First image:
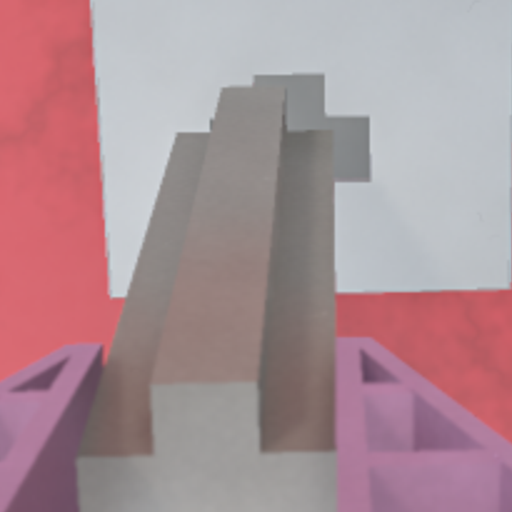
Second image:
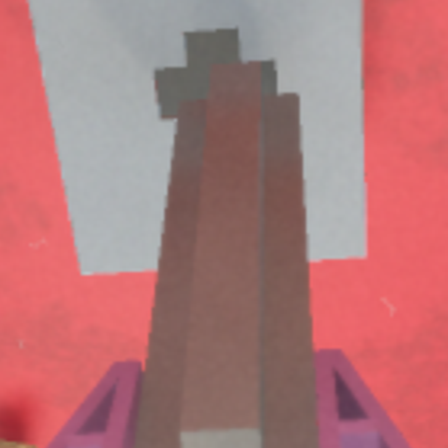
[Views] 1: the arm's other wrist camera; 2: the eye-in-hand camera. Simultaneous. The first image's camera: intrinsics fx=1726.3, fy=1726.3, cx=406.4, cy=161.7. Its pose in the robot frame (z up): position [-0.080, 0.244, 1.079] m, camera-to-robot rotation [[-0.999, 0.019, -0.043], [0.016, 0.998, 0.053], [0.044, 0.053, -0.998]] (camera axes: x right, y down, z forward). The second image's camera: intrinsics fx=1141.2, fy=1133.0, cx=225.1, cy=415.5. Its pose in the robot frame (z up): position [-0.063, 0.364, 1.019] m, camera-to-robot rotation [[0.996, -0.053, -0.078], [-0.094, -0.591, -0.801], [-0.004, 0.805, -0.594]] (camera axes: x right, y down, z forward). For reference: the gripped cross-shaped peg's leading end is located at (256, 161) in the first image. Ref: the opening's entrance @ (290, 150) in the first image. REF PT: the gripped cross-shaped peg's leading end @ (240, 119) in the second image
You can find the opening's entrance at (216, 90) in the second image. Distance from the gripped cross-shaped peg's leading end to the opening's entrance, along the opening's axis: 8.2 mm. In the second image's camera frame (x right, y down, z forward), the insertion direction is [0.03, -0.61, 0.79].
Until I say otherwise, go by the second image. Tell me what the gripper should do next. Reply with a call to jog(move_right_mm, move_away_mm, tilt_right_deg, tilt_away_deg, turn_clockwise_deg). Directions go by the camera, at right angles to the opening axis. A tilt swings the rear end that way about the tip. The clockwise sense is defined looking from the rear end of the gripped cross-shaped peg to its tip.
jog(-4.0, -0.9, -1, -3, 0)
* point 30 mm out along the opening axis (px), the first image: (286, 245)
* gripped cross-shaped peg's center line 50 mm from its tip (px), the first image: (233, 327)
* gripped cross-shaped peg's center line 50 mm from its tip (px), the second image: (234, 309)
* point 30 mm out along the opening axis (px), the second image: (208, 175)
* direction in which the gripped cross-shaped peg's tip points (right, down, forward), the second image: [0.02, -0.64, 0.77]
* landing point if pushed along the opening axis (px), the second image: (241, 98)
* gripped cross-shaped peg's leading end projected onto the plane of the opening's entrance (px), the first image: (258, 138)
